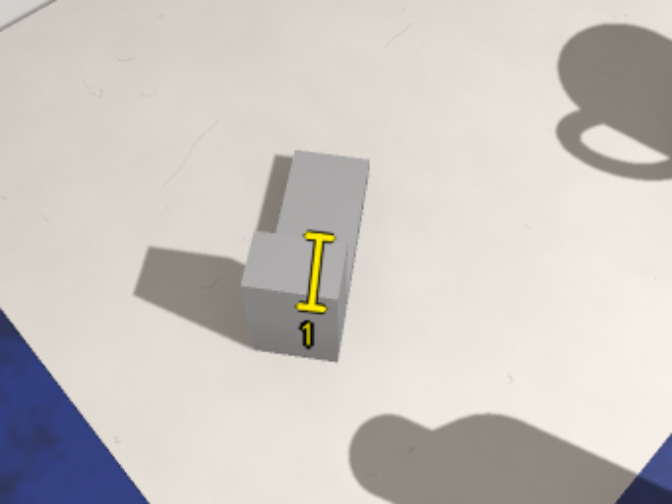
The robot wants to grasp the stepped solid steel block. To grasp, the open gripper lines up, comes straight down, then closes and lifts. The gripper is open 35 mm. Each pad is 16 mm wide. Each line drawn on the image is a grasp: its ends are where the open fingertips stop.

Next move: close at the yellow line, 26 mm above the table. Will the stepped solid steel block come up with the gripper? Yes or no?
No
